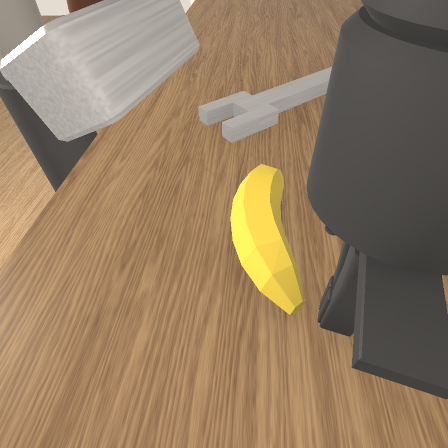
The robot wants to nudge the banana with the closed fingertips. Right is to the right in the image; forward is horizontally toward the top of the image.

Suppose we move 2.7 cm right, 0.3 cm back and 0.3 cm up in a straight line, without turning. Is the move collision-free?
Yes
